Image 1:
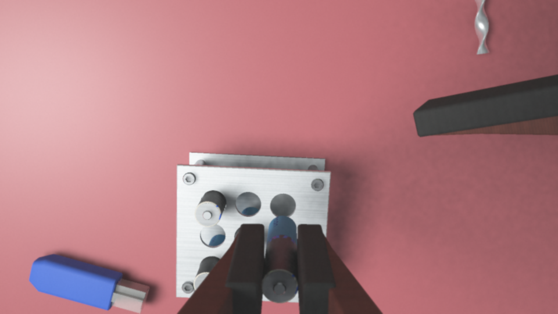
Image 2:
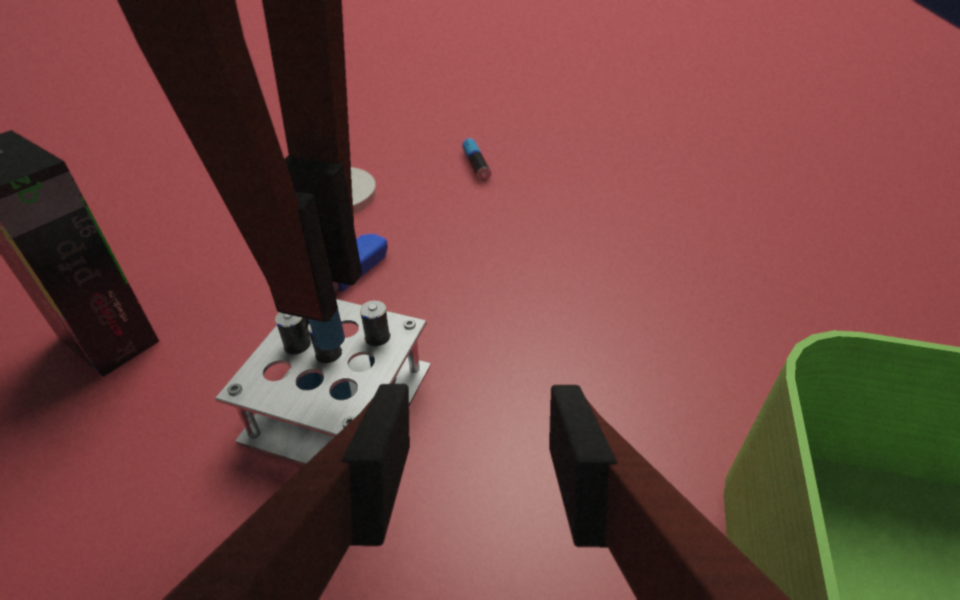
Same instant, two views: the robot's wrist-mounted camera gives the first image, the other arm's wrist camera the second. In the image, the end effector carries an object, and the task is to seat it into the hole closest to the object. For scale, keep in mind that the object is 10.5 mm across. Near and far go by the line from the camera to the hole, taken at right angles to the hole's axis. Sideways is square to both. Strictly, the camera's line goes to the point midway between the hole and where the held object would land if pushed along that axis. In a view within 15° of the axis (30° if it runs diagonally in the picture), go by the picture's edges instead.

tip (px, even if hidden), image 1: [282, 228]
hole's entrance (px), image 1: [283, 206]
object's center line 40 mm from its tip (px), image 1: [280, 280]
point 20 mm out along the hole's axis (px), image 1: [283, 221]
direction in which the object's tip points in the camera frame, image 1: [0.02, -0.22, 0.98]
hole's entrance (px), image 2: [343, 388]
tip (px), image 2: [330, 340]
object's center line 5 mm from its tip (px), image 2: [327, 330]
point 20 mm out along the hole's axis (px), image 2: [334, 353]
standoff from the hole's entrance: 26.4 mm
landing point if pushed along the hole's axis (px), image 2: [342, 388]
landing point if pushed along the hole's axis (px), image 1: [282, 207]
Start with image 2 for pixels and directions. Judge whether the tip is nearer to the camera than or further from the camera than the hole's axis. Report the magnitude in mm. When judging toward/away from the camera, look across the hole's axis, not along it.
further, 0.6 mm
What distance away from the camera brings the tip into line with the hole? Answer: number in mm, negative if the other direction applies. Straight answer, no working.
-0.6
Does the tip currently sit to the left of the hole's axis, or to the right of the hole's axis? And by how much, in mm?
left, 0.4 mm
